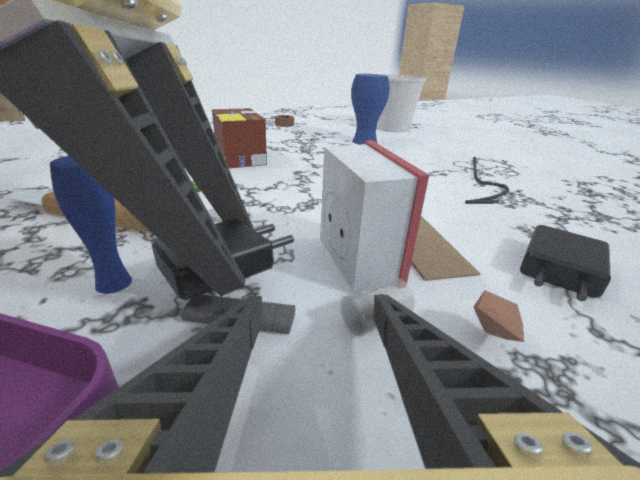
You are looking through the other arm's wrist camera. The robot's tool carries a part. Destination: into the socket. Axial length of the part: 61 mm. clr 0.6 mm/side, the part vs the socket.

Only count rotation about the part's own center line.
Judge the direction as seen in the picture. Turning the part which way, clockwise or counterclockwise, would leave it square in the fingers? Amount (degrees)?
Clockwise, 1.0°

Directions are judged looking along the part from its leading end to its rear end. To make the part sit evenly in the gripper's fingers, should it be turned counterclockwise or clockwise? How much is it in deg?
Counterclockwise, 1.0°
